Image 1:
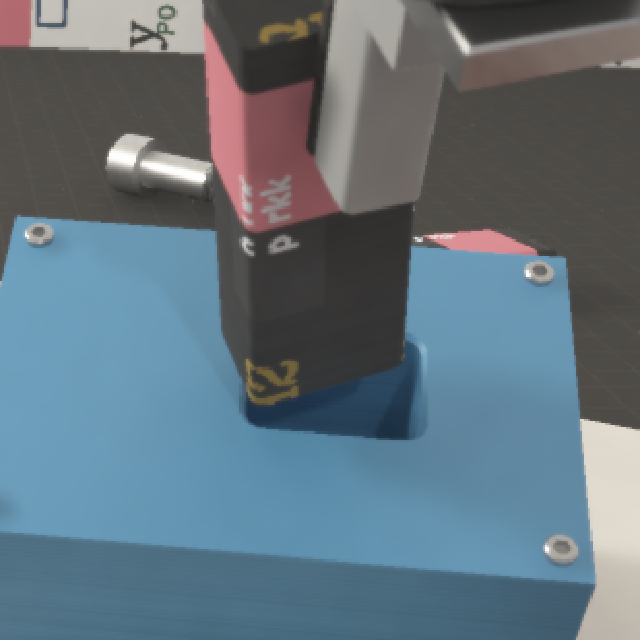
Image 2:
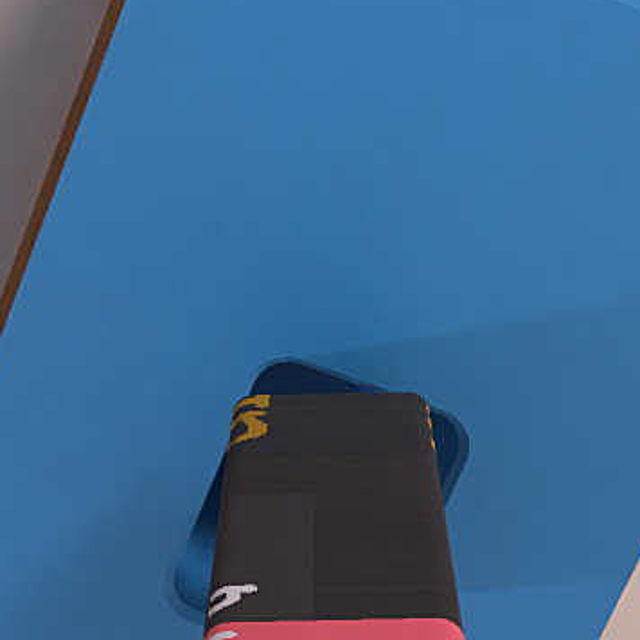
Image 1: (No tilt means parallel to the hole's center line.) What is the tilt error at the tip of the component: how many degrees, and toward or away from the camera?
2° away from the camera

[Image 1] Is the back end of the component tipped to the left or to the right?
left

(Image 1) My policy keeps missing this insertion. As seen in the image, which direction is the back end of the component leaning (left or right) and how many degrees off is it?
Left, 4 degrees

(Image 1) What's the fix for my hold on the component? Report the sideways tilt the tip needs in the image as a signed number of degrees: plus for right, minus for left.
-4°

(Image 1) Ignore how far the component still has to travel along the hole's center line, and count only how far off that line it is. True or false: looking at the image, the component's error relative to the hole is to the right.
False

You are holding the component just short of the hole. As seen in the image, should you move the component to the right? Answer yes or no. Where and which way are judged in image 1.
Yes

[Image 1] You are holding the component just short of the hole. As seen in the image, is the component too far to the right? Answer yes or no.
No

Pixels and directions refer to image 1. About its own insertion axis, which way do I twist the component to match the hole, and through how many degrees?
Clockwise, through 23 degrees.

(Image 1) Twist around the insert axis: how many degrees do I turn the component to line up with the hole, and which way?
23°, clockwise
